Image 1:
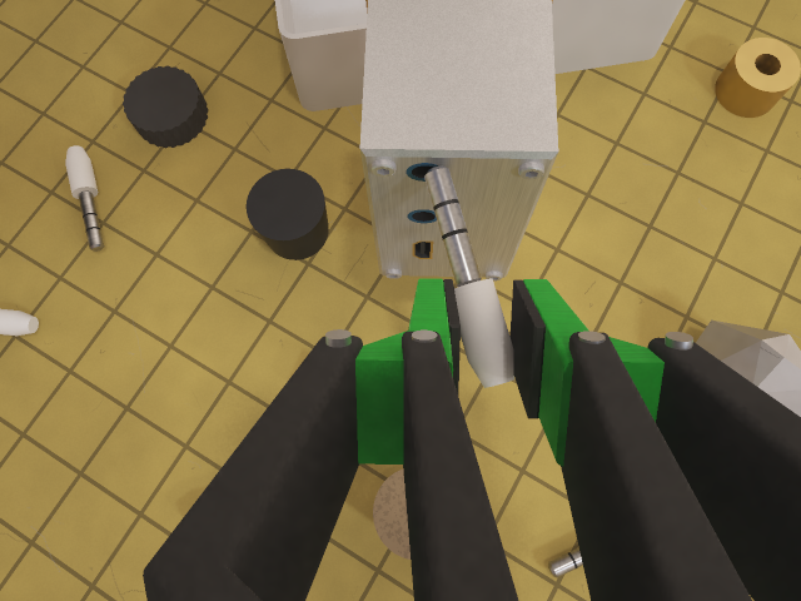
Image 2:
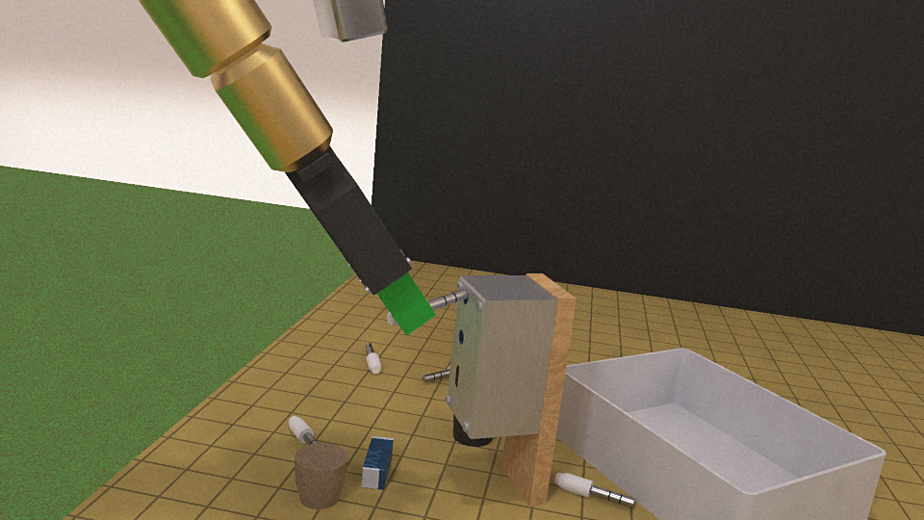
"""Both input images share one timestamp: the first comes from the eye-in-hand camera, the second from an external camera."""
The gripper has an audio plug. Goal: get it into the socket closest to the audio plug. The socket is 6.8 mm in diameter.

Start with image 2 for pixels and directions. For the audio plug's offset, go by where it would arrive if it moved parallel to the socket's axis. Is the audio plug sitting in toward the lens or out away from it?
in
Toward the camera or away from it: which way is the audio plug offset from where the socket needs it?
Toward
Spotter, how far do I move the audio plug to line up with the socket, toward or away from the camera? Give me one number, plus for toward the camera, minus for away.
-3 mm
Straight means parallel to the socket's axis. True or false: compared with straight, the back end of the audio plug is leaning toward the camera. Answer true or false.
true
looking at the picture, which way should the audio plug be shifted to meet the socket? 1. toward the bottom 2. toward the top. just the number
1
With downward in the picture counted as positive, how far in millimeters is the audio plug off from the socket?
-2 mm
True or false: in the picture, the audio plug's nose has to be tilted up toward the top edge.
False
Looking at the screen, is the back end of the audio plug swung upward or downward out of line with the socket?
downward
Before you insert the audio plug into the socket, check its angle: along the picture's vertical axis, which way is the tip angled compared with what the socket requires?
Up
